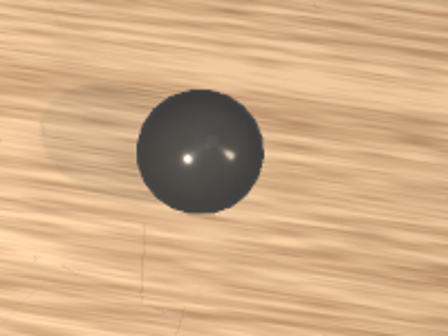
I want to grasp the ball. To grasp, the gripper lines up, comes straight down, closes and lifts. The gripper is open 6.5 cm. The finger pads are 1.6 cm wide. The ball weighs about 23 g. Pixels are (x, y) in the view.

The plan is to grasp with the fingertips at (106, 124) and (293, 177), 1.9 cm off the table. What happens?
It's held firmly, and lifts cleanly.
